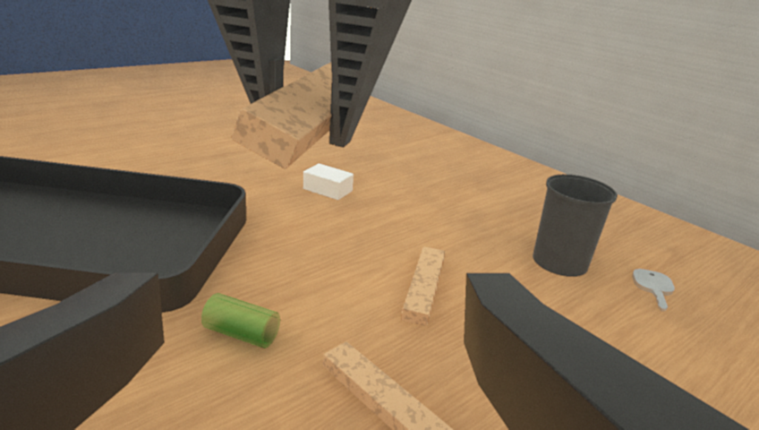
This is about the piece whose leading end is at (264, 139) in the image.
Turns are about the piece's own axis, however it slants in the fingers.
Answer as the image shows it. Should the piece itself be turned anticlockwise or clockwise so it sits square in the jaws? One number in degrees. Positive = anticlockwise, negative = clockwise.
+21

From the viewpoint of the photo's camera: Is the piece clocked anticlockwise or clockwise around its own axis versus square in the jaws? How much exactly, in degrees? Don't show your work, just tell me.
clockwise, 21°

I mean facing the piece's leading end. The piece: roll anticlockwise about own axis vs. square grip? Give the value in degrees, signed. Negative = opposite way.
-21

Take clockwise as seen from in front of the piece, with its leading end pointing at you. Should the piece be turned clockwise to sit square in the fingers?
no
